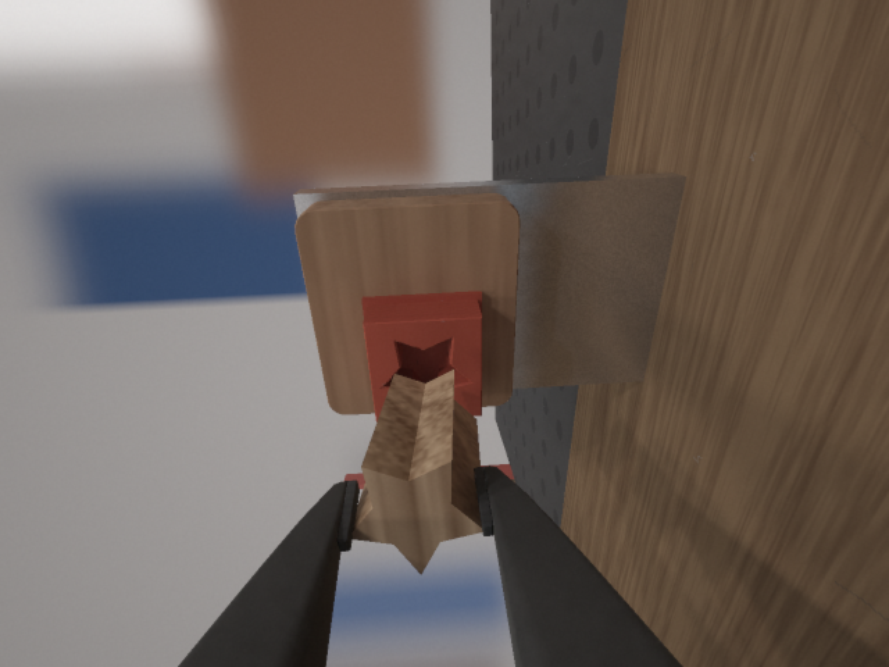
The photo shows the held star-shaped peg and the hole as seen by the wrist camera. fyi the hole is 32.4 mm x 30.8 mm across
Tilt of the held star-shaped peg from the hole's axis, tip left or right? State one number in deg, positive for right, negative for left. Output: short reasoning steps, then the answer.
Tip at (428, 408)
50 mm back along its center line: (413, 512)
If it were straight, that would be at (432, 541)
The difference has a component of 17.8 px left
At about 4.38 px/mm, that's 17.8 / 4.38 = 4.1 mm
Its rear end leans asin(4.1 / 50) = 5° that way, so its tip points right
Answer: 5
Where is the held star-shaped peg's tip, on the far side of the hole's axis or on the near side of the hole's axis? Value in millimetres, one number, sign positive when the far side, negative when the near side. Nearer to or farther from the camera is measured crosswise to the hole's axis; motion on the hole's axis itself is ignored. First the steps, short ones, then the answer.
Tip at (428, 408), hole at (426, 373)
Gap along the axis ≈ 20.0 mm
Pushed straight in, it lands at (427, 375)
Its miss has a component of 2.4 px to the far side
Scale that way ≈ 2.27 px/mm
Offset = 2.4 / 2.27 = 1.1 mm
Answer: 1.1
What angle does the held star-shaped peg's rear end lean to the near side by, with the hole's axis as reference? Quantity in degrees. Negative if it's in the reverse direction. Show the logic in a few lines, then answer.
Tip at (428, 408)
50 mm back along its center line: (413, 512)
If it were straight, that would be at (432, 541)
The difference has a component of 26.4 px to the near side
At about 2.98 px/mm, that's 26.4 / 2.98 = 8.9 mm
Its rear end leans asin(8.9 / 50) = 10° that way, so its tip points to the far side
Answer: 10
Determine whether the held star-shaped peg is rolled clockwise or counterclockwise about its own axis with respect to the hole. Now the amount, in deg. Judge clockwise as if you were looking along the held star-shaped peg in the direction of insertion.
3° counterclockwise
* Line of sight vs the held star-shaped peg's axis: 28°
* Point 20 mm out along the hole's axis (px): (427, 406)
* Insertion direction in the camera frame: [-0.05, -0.46, 0.88]
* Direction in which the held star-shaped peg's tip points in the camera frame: [0.03, -0.30, 0.95]
